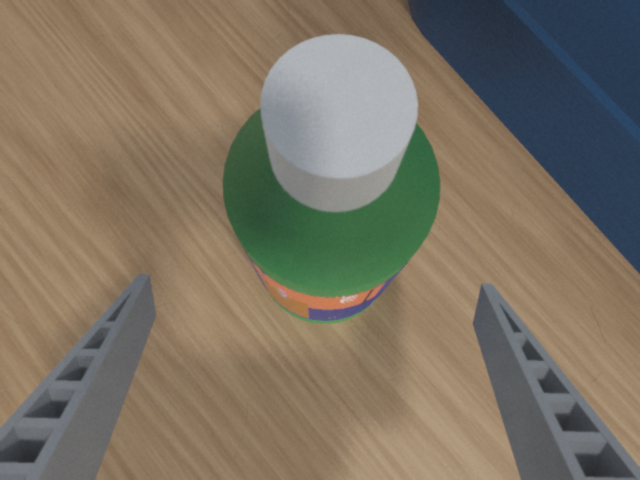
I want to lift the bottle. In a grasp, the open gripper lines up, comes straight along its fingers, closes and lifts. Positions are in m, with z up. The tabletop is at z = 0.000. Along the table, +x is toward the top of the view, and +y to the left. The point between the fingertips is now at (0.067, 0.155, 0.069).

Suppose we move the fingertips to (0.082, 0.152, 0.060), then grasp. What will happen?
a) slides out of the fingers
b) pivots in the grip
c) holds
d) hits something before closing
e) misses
c
